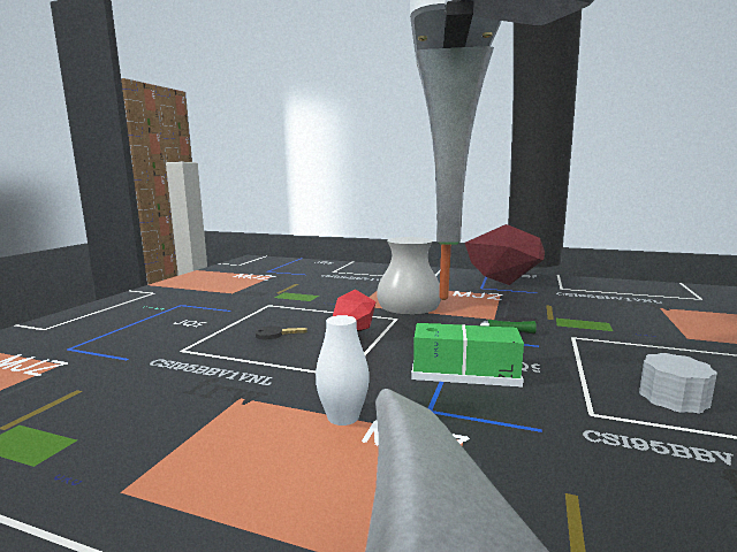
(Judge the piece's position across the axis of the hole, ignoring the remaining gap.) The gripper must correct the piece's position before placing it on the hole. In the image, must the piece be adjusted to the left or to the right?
To the left
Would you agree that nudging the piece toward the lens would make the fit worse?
No
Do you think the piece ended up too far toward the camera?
No
